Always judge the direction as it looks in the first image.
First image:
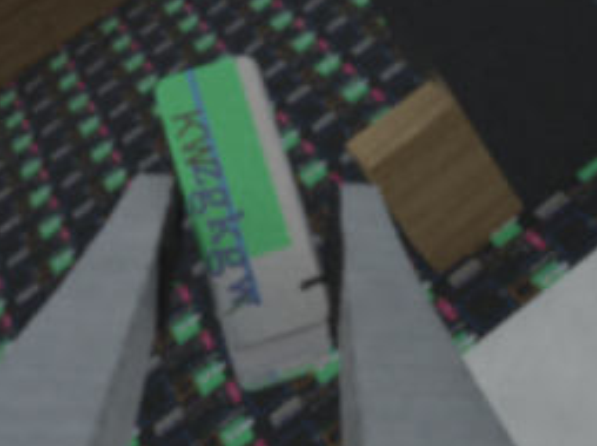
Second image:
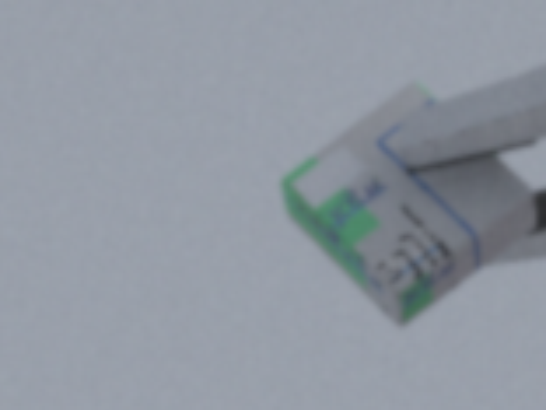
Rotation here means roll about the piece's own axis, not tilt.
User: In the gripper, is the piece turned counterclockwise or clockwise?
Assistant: counterclockwise

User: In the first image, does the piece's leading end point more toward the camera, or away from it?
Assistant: away

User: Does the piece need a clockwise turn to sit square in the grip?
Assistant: yes
